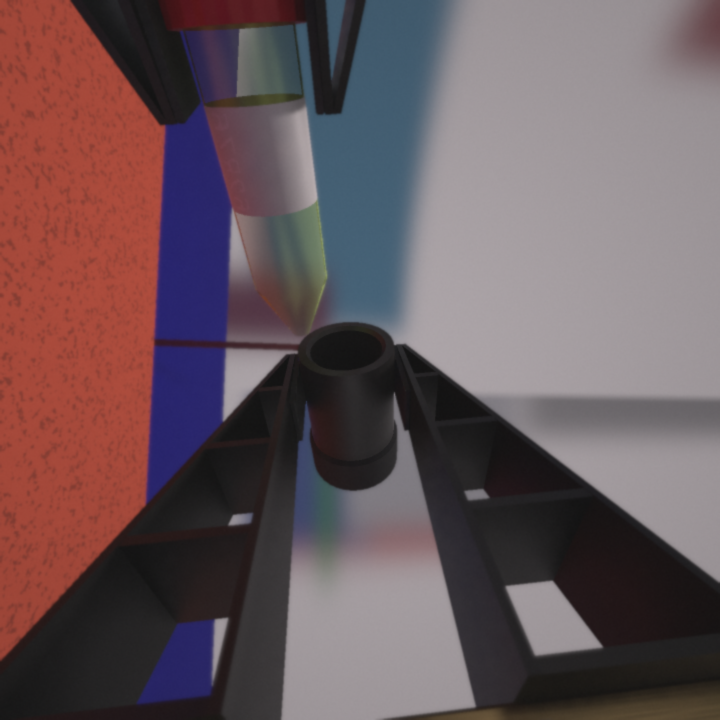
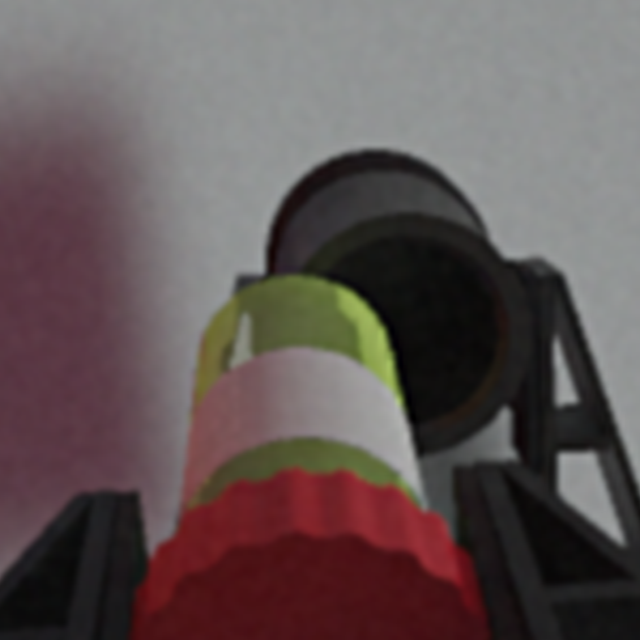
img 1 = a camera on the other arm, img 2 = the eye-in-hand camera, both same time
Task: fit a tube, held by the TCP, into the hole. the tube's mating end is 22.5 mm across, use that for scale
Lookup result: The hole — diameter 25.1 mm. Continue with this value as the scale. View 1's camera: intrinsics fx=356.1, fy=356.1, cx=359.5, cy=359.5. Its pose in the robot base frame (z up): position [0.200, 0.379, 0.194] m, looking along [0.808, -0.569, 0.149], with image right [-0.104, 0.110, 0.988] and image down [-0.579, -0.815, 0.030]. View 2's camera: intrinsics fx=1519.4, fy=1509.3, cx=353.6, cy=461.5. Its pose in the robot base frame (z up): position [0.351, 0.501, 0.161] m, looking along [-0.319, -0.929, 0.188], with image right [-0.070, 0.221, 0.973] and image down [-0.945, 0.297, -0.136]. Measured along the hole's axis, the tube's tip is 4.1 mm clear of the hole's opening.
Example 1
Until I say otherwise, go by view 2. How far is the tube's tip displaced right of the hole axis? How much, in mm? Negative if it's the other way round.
-15

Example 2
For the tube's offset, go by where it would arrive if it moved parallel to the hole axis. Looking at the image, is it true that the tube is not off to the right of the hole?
Yes

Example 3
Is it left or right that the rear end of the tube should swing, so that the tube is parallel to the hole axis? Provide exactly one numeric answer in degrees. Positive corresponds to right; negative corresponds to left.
0

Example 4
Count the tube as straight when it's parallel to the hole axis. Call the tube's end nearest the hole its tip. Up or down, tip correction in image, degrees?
Down 6°

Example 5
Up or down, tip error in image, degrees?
Up 6°

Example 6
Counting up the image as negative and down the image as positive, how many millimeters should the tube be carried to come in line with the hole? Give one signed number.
+5 mm

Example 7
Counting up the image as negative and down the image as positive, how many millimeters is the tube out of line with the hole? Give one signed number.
-5 mm
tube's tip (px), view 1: (301, 331)
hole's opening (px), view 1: (345, 346)
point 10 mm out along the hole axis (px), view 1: (343, 320)
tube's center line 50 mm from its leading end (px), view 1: (270, 176)
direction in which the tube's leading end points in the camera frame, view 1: [0.05, 0.74, 0.67]
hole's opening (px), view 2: (405, 338)
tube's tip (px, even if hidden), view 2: (290, 312)
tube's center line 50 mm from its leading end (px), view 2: (300, 477)
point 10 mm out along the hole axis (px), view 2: (413, 357)
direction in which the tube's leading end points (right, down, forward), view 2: [-0.06, -0.41, 0.91]
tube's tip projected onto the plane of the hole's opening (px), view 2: (289, 305)
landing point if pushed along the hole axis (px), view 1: (303, 341)
